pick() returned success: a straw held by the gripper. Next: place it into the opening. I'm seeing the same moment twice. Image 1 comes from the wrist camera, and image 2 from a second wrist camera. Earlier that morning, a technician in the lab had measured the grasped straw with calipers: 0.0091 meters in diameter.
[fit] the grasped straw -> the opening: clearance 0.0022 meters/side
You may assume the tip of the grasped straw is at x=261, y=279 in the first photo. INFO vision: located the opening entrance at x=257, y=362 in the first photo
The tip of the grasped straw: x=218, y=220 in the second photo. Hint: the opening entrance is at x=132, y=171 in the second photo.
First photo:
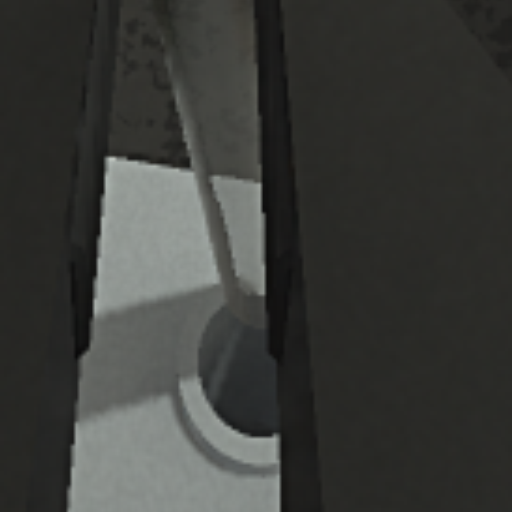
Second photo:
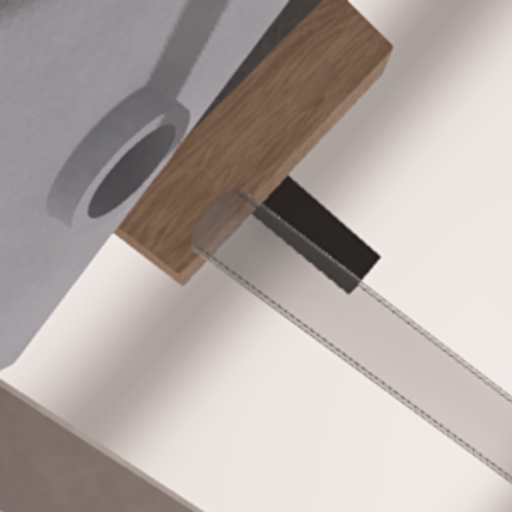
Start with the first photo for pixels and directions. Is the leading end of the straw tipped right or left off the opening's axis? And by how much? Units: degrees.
Right, 6°

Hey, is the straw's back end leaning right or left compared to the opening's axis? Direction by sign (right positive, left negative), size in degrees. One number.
-6

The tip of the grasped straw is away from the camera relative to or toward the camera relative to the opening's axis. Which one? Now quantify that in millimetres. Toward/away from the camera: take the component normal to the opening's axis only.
Away, 4.2 mm

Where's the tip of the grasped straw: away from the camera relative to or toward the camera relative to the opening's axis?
Away

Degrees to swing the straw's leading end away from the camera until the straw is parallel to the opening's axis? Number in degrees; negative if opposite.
-9

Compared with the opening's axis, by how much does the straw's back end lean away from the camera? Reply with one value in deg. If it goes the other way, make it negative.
-9

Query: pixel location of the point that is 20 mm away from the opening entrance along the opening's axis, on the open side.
x=266, y=263

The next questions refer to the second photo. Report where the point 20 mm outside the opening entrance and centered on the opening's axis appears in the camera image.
x=294, y=301

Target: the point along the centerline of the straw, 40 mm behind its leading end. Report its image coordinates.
x=499, y=430

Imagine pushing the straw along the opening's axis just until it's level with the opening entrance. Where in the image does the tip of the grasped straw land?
x=151, y=165

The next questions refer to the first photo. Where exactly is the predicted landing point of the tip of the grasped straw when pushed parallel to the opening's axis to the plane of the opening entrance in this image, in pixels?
x=257, y=318

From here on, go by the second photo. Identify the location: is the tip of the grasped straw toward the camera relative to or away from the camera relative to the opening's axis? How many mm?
Away, 3.8 mm

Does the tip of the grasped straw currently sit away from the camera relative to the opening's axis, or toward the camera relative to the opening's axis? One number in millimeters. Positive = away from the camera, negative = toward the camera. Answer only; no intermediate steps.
+3.8
